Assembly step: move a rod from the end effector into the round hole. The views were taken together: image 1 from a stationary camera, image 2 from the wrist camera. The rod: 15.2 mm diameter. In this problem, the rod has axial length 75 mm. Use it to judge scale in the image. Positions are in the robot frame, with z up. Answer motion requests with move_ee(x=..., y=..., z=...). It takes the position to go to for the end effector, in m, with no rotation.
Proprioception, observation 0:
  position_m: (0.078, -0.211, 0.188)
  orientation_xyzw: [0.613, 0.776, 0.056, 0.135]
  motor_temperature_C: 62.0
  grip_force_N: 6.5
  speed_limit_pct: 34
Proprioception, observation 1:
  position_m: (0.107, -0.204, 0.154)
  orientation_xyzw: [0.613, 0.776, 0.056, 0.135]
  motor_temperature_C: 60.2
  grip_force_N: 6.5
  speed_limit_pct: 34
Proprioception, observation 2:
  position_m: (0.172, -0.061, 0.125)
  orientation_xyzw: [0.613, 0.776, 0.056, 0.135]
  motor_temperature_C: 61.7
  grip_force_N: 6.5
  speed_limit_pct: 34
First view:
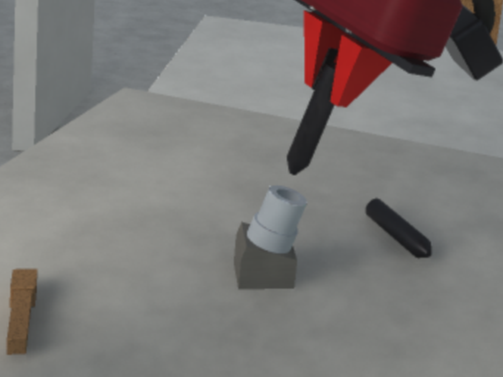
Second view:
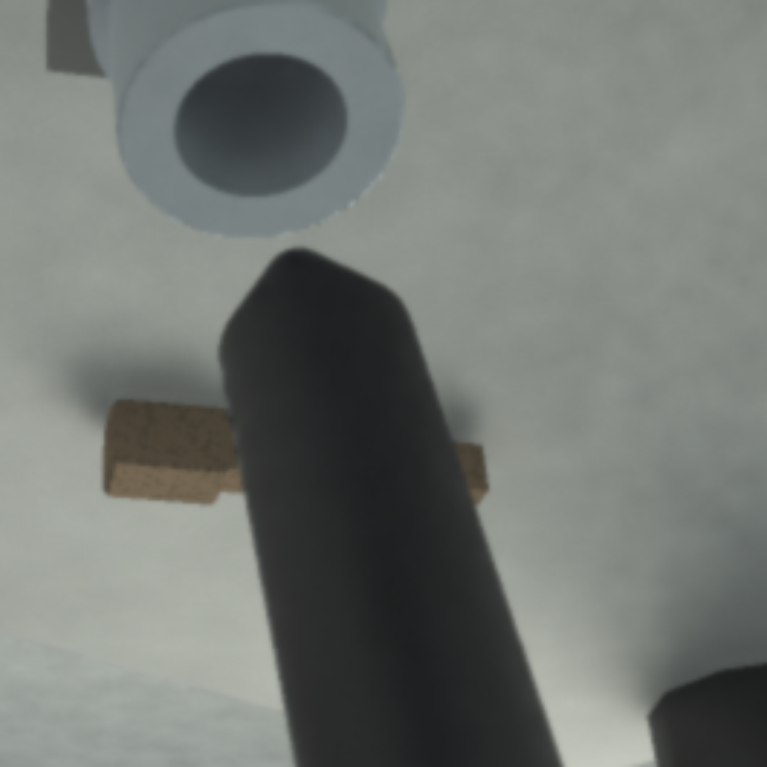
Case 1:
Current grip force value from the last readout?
6.5 N

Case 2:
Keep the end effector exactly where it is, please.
move_ee(x=0.172, y=-0.061, z=0.125)

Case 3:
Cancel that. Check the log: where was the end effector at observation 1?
(0.107, -0.204, 0.154)
